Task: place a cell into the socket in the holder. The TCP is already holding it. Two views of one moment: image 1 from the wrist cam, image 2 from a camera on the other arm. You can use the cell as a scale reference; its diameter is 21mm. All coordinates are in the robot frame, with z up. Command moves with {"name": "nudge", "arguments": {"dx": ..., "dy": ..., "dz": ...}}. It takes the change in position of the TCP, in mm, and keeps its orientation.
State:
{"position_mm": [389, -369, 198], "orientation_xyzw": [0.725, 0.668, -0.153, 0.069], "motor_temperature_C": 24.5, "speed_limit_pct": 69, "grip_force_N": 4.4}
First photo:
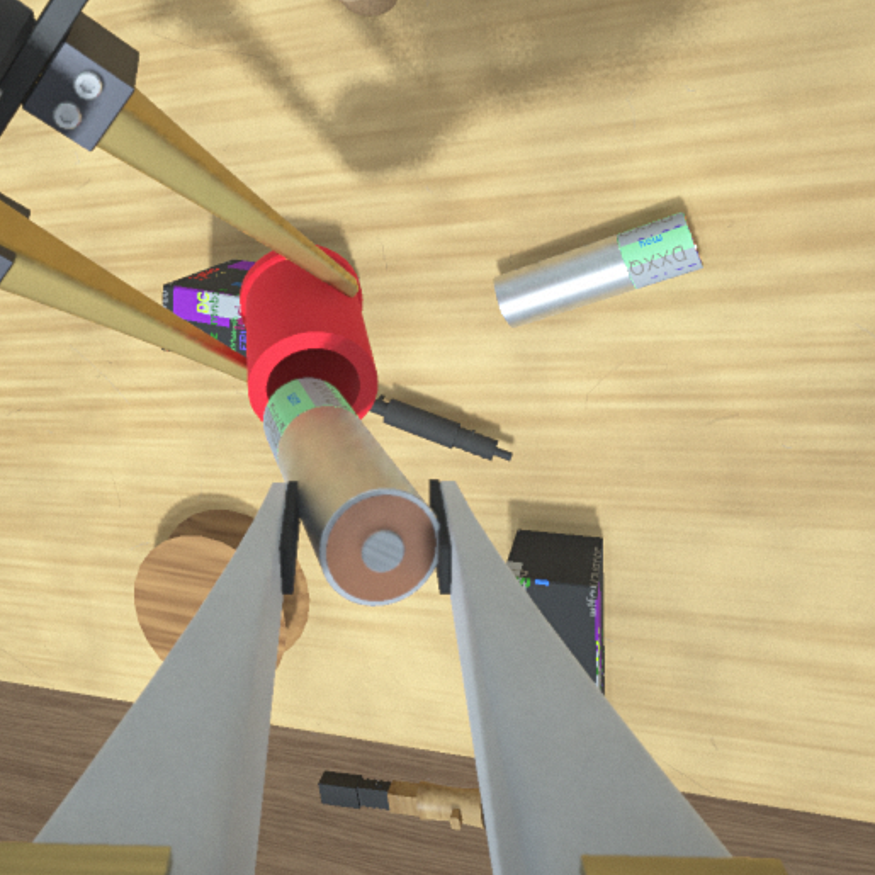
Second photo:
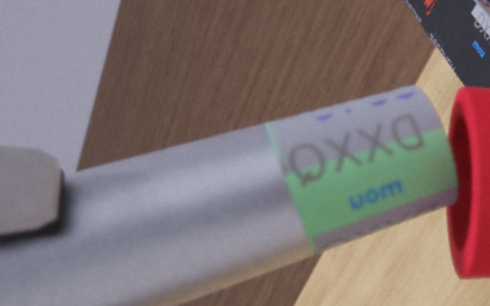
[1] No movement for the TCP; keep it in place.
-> {"name": "nudge", "arguments": {"dx": 0, "dy": 0, "dz": 0}}
